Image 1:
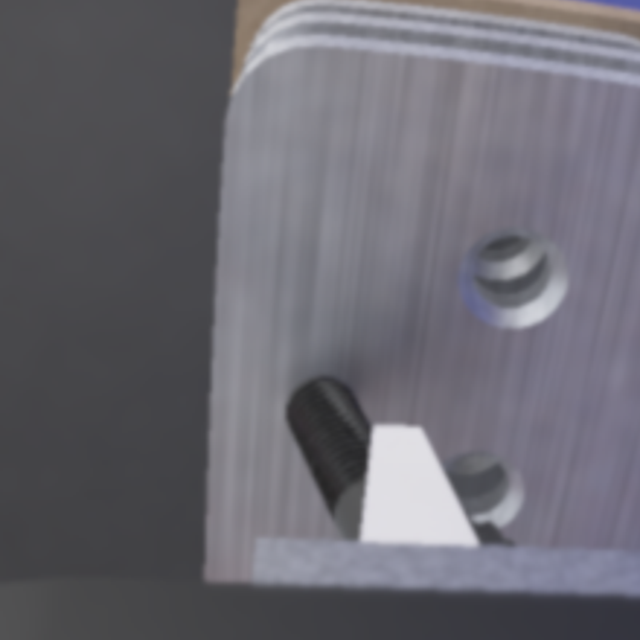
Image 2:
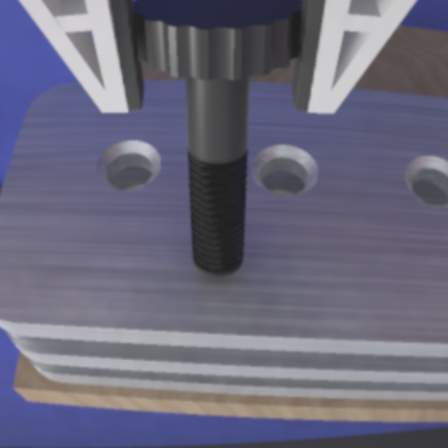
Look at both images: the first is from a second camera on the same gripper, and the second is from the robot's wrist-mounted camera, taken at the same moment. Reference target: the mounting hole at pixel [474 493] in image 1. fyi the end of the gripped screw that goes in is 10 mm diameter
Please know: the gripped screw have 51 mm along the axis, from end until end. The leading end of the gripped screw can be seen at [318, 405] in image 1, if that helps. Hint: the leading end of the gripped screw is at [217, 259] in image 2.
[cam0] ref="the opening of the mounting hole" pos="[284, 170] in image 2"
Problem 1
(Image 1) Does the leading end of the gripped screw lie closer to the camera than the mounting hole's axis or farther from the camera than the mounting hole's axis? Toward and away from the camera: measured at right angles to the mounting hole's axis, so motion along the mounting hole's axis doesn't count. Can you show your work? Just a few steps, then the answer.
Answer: Image 1: leading end at [318, 405], mounting hole at [474, 493]
Image 2: leading end at [217, 259], mounting hole at [284, 170]
Let g be the gap along the axis, d the offset away from image 1's camera, and s the offset to the right in image 1
s ≈ -21.1 mm
In image 1 it looks -15.1 mm out along the axis: 0.55 g + 0.83 d + 0.09 s = -15.1
In image 2 it looks -10.4 mm across the axis (right is positive): 0.96 d - 0.27 s = -10.4
Solving: g = 1.3 mm, d = -16.8 mm
So: Closer
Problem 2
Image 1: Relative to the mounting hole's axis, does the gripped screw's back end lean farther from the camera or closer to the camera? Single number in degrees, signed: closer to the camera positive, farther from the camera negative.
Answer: -3
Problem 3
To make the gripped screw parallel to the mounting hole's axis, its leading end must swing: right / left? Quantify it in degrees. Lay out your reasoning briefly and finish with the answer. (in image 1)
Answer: Leading end at [318, 405]
20 mm back along its center line: [359, 485]
If it were straight, that would be at [314, 485]
The difference has a component of 44.7 px right
At about 8.14 px/mm, that's 44.7 / 8.14 = 5.5 mm
Its back end leans asin(5.5 / 20) = 16° that way, so its leading end points left
So: Right, 16°
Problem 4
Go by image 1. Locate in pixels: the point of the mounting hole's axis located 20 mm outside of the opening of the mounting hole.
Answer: [487, 577]
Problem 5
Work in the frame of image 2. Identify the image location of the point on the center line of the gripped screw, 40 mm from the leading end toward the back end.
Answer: [217, 66]
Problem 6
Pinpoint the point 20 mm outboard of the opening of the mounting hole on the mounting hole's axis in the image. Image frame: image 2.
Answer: [292, 104]
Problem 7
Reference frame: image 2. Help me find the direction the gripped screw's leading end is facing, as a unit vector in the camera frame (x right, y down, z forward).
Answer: [0.02, 0.67, 0.75]
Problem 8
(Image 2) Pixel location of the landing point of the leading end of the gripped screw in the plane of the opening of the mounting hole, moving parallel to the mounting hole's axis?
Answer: [218, 263]
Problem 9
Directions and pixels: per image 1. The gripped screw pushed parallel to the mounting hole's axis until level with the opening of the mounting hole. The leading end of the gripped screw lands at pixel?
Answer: [319, 401]
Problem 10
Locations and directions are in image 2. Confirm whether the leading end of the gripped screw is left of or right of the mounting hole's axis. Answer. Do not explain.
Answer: Left
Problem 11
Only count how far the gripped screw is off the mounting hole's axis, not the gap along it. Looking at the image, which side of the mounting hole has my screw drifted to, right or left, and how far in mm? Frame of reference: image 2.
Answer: Left, 12.3 mm
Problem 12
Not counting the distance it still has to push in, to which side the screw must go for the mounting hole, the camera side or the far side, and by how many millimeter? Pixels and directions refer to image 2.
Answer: To the far side, 24.0 mm.
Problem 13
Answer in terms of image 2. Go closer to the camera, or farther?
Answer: Farther.
